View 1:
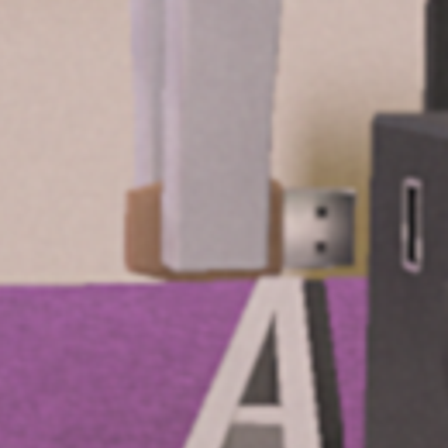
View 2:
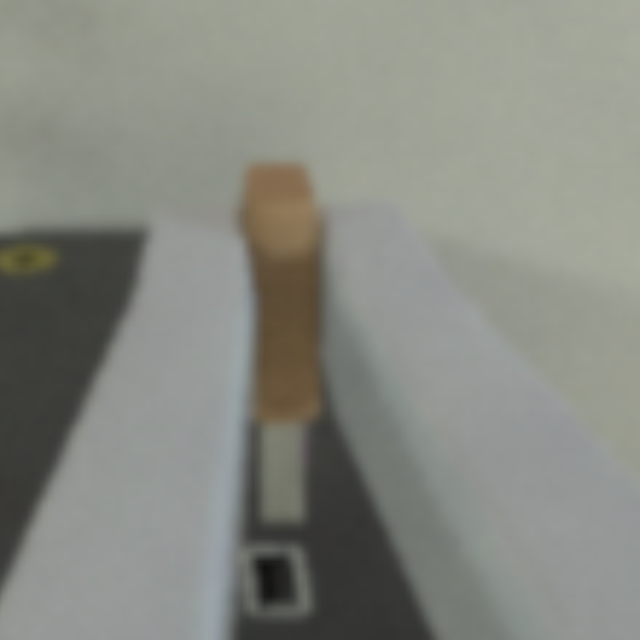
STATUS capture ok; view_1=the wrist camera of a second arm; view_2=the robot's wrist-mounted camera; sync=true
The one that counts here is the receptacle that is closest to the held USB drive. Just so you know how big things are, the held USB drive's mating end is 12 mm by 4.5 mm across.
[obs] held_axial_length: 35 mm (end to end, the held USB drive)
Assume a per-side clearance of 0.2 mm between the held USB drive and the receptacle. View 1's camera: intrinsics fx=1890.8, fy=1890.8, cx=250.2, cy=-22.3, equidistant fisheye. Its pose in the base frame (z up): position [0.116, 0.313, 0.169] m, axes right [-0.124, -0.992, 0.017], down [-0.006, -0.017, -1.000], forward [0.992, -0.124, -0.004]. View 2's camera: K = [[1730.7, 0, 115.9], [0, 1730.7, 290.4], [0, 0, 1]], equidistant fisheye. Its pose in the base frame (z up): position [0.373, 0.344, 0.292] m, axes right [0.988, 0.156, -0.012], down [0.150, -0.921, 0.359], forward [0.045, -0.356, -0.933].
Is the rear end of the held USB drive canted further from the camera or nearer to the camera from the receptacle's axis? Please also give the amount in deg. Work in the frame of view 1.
0°
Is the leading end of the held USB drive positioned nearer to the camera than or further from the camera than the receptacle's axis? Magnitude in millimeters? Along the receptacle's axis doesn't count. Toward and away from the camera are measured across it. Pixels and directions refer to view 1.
further, 0.1 mm
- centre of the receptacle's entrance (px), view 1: [412, 224]
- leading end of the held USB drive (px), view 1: [350, 227]
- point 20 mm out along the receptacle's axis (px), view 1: [291, 228]
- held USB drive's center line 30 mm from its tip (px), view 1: [162, 231]
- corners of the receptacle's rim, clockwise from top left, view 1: [407, 183], [419, 187], [417, 266], [405, 261]
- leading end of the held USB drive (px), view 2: [277, 496]
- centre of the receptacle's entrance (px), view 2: [274, 579]
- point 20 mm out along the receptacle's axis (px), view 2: [277, 413]
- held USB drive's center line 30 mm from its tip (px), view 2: [279, 229]
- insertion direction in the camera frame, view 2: [0.03, 0.93, 0.36]
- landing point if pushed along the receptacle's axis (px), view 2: [275, 579]
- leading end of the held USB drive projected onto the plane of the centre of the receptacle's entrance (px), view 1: [412, 225]
